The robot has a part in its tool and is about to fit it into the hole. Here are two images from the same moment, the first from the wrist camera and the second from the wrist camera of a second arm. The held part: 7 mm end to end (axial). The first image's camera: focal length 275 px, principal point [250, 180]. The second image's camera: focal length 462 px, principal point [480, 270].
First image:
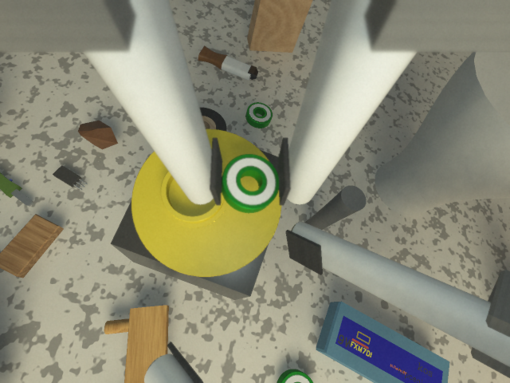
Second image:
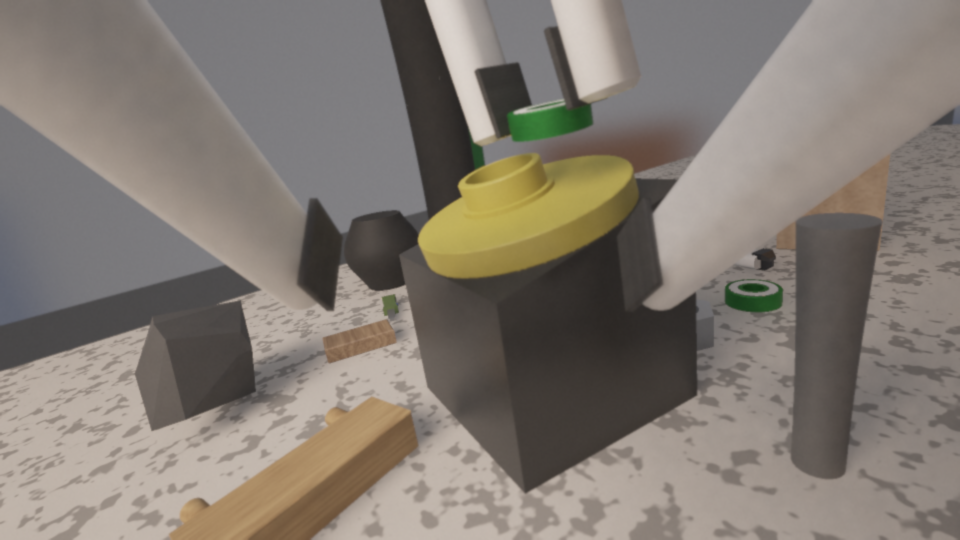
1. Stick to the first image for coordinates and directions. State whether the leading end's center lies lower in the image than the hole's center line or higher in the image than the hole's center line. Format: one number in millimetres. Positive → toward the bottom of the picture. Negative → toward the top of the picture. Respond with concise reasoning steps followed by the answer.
Leading end at [248, 186], hole at [193, 189]
Gap along the axis ≈ 8.0 mm
Pushed straight in, it lands at [246, 189]
Its miss has a component of 1.4 px toward the top of the picture
Scale that way ≈ 2.2 px/mm
Offset = 1.4 / 2.2 = 0.6 mm
Answer: -0.6

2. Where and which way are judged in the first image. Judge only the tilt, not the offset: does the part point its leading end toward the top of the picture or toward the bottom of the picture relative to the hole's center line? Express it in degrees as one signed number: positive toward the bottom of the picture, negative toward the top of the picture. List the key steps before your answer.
Leading end at [248, 186]
10 mm back along its center line: [253, 178]
If it were straight, that would be at [250, 181]
The difference has a component of 2.9 px toward the top of the picture
At about 2.5 px/mm, that's 2.9 / 2.5 = 1.2 mm
Its rear end leans asin(1.2 / 10) = 7° that way, so its leading end points toward the bottom of the picture
Answer: 7

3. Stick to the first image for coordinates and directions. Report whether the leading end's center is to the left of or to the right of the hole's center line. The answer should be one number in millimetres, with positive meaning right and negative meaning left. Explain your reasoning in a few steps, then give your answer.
Leading end at [248, 186], hole at [193, 189]
Gap along the axis ≈ 8.0 mm
Pushed straight in, it lands at [246, 189]
Its miss has a component of 53.0 px right
Scale that way ≈ 2.24 px/mm
Offset = 53.0 / 2.24 = 23.7 mm
Answer: 23.7
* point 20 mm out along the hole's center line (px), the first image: [188, 180]
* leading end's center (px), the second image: [552, 131]
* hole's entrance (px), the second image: [498, 169]
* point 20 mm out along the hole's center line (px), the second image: [477, 109]
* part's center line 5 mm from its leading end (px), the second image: [549, 113]
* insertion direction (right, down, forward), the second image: [0.35, 0.85, 0.39]
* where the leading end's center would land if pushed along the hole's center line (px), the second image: [559, 157]

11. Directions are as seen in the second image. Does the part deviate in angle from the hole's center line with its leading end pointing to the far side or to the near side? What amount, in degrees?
2° to the near side

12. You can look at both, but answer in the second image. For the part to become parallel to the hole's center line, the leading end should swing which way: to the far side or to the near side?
far side
